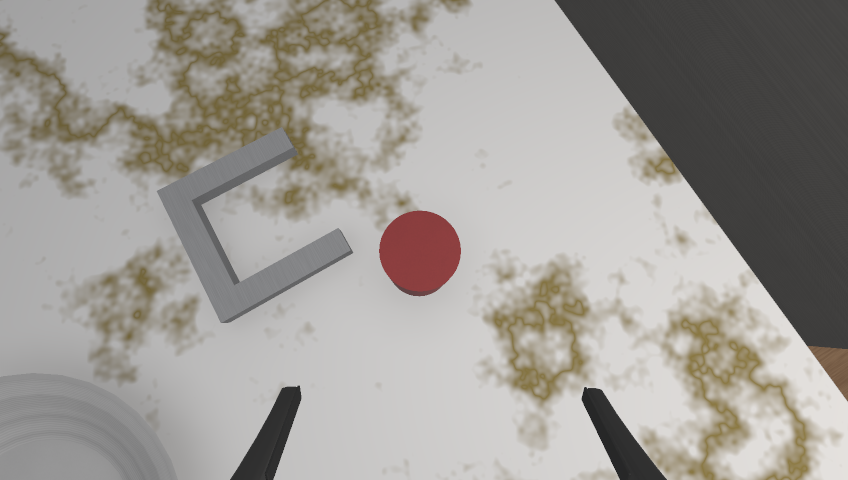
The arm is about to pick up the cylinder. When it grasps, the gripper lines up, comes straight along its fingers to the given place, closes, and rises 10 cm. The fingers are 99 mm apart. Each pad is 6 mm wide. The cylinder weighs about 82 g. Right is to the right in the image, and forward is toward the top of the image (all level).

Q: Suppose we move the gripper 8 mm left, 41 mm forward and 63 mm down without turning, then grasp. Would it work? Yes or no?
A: No

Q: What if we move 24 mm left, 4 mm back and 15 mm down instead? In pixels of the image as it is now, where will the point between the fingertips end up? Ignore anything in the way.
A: (377, 396)

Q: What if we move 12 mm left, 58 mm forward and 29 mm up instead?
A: (406, 210)

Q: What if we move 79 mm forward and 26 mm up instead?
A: (446, 149)

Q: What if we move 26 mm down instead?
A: (438, 378)
